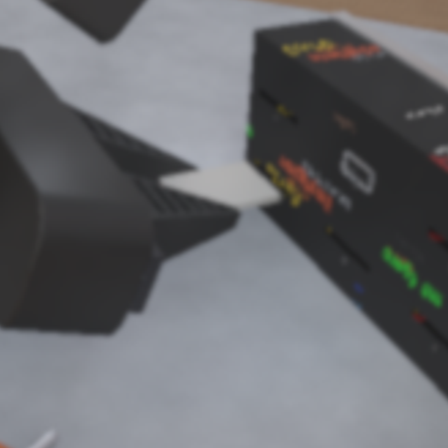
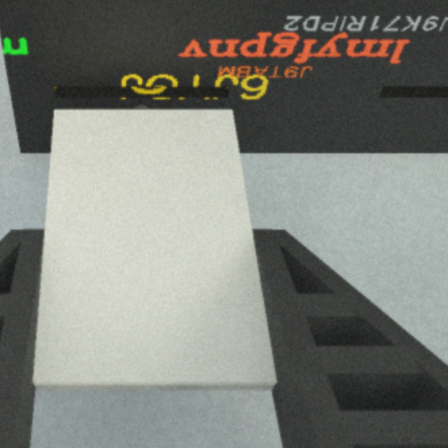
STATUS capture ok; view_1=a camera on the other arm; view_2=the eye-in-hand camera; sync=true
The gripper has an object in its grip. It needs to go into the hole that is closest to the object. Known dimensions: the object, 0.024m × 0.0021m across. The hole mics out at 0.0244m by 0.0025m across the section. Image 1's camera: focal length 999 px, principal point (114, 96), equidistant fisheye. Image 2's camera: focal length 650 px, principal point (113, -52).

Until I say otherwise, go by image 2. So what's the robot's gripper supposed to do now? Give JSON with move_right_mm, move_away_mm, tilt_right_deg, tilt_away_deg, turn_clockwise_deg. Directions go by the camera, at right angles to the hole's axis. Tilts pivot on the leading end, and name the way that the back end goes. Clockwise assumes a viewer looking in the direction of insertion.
{"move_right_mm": -0.1, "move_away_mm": -0.1, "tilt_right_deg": 0, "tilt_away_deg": 0, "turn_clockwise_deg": 0}
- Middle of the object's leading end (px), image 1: (262, 180)
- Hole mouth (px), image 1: (271, 177)
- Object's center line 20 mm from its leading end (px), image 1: (208, 191)
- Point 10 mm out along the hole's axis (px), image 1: (244, 183)
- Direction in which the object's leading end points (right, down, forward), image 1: [0.93, -0.15, 0.34]
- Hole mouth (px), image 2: (141, 92)
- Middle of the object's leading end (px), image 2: (143, 113)
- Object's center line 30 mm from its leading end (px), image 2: (153, 364)
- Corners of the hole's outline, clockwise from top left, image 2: (54, 86), (229, 86), (227, 97), (55, 97)
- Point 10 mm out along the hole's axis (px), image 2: (144, 156)
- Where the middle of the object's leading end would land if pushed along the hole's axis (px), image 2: (142, 92)
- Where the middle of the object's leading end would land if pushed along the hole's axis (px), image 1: (271, 178)
